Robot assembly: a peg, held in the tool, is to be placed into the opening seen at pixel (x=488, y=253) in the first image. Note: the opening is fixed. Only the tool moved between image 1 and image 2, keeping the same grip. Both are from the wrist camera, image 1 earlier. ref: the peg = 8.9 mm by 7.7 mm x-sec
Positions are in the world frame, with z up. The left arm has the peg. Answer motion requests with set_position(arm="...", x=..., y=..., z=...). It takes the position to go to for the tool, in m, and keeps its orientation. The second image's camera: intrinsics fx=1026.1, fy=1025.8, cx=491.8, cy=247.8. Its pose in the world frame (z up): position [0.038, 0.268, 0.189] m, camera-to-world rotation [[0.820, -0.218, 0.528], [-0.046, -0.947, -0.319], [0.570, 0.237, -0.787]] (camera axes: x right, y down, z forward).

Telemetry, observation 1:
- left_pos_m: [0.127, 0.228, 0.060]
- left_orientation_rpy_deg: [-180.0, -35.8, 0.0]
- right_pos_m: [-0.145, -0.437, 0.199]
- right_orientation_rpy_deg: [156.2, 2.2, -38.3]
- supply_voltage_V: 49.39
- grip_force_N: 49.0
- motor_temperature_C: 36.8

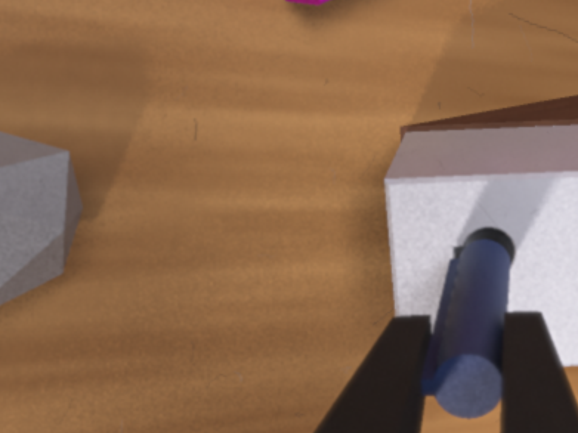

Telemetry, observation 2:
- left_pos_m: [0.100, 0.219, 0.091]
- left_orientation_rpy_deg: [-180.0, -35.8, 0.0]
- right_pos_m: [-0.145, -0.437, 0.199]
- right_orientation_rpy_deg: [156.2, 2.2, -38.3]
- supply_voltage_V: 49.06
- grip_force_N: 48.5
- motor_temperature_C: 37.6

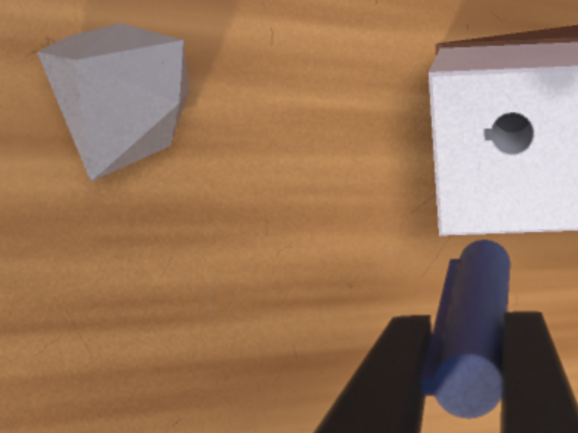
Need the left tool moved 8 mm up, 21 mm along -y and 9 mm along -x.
set_position(arm="left", x=0.091, y=0.198, z=0.099)
